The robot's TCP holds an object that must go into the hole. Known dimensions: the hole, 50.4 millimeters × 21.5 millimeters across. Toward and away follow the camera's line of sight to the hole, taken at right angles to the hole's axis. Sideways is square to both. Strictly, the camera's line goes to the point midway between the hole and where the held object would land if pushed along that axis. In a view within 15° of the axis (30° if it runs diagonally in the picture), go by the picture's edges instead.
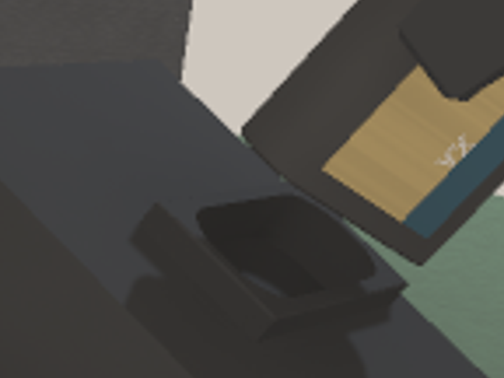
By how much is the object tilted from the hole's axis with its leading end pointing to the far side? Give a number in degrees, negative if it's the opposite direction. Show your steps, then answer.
If it were straight, the object would be seen about 72° from end-on
It's seen about 81° from end-on
Its back end leans 81 - 72 = 9° to the far side, so its leading end points to the near side
So: -9

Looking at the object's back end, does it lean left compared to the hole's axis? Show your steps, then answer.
Leading end at x=331, y=200
20 mm back along its center line: x=416, y=110
If it were straight, that would be at x=409, y=109
The difference has a component of 5.7 px right
At about 6.18 px/mm, that's 5.7 / 6.18 = 0.9 mm
Its back end leans asin(0.9 / 20) = 3° that way, so its leading end points left
So: no

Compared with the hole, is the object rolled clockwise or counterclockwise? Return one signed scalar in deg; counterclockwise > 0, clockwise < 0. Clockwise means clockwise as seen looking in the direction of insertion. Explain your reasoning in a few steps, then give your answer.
Across its leading end, its midline runs from x=250, y=147 to x=408, y=250
Matched to the hole, that would run from x=292, y=192 to x=367, y=207
So it's rolled about 31° clockwise
So: -31

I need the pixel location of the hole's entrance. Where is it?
x=289, y=243

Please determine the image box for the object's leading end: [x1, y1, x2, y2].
[242, 134, 417, 263]

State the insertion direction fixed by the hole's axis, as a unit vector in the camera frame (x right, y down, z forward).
[-0.51, 0.70, 0.49]

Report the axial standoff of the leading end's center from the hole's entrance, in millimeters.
10.4 mm

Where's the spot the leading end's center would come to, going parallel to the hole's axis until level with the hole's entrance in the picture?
x=293, y=245
